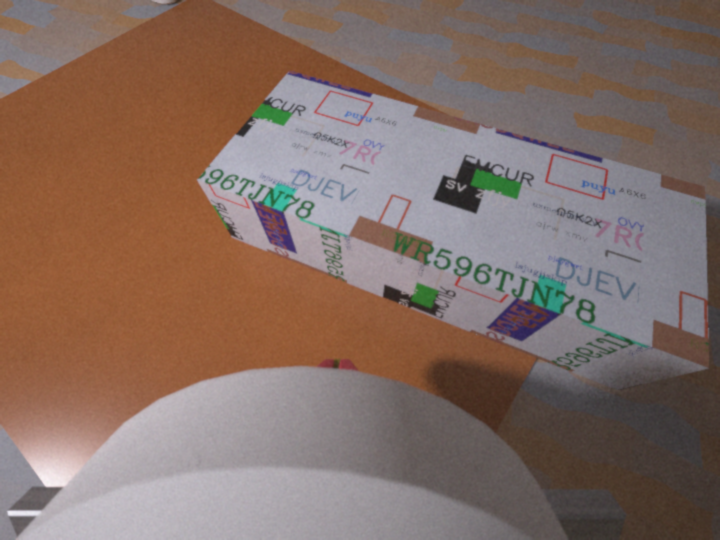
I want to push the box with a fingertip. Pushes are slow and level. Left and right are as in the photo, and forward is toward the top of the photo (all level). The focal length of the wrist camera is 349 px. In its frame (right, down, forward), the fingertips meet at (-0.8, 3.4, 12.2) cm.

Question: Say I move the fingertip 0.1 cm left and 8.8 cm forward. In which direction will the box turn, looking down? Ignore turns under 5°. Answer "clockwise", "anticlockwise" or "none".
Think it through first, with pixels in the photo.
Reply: The push goes from (337, 367) to (341, 175).
In the photo, it goes mostly up.
The center of mass is at (438, 215). Projected to the push's height, it's at (443, 197).
The push's line passes left of the center of mass.
Pushing up, left of the center of mass, turns it clockwise.
Answer: clockwise

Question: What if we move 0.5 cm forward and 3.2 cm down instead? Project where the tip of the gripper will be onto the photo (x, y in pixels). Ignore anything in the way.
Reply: (342, 371)

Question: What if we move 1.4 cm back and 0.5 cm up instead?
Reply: (335, 407)

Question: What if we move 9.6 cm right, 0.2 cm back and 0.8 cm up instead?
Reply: (630, 368)

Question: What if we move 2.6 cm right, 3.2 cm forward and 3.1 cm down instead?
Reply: (399, 313)

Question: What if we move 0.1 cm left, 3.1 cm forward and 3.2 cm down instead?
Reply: (340, 314)

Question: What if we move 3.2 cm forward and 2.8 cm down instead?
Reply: (343, 311)
